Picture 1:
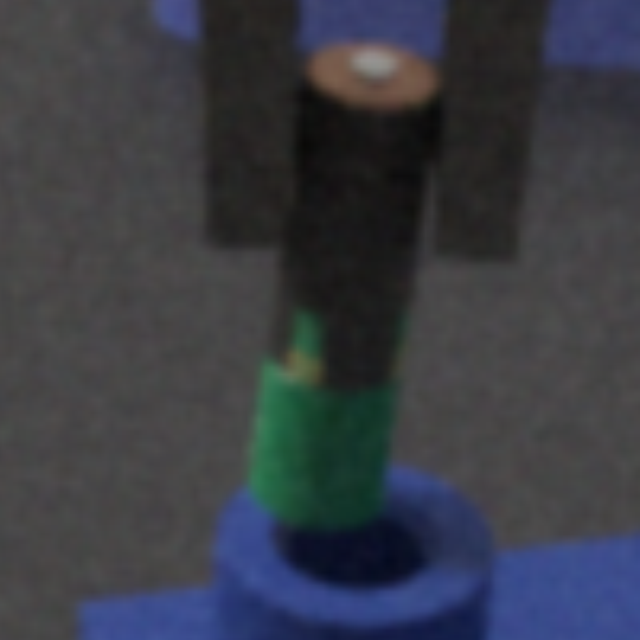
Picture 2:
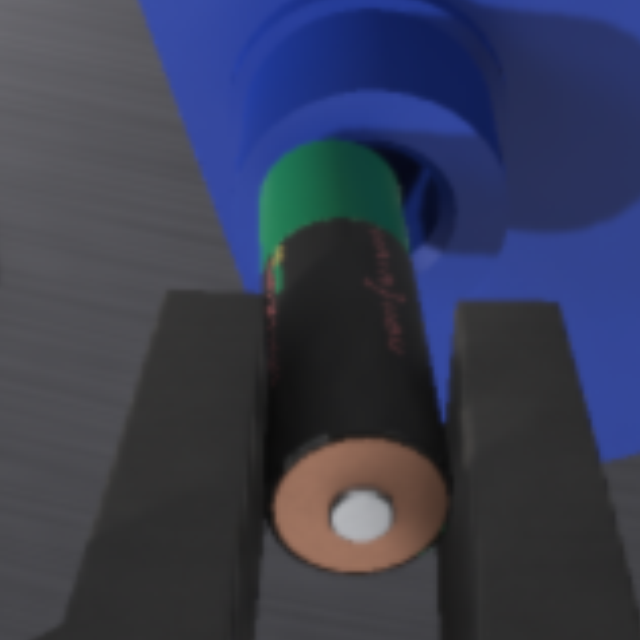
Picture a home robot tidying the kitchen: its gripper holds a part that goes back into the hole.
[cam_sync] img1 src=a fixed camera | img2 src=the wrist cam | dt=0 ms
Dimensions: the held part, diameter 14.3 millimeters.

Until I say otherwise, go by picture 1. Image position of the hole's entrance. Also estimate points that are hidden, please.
(356, 540)
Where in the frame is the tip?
(316, 494)
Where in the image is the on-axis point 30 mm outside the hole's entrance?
(373, 298)
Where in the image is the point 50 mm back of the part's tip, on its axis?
(373, 74)
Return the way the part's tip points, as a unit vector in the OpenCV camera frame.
[-0.12, 0.86, 0.50]
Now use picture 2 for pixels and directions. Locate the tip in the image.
(329, 200)
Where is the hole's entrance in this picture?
(371, 215)
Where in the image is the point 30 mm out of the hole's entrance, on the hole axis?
(375, 385)
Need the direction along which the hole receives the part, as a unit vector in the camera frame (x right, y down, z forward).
[0.07, -0.39, 0.92]
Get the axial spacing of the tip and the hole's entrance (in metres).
0.003 m
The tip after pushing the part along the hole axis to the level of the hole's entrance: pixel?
(329, 185)
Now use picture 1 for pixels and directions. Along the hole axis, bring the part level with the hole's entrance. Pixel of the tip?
(315, 518)
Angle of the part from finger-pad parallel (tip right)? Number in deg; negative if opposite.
-4
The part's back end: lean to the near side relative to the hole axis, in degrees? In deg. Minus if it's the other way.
-2
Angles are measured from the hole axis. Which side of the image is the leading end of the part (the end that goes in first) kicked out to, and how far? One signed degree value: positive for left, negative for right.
3°
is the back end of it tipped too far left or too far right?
right
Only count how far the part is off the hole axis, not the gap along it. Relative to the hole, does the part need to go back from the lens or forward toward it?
Forward toward the lens, 3 mm.
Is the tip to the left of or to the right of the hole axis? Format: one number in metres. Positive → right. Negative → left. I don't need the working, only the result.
-0.004
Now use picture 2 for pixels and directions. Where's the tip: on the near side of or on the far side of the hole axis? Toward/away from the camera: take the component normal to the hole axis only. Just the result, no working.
near side
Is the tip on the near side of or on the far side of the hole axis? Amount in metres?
near side, 0.004 m
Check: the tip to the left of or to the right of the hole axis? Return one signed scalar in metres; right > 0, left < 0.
-0.004
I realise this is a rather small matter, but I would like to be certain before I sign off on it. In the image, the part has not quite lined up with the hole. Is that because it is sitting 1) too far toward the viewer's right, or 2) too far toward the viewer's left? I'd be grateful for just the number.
2
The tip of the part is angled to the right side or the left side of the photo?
It is angled to the left side.
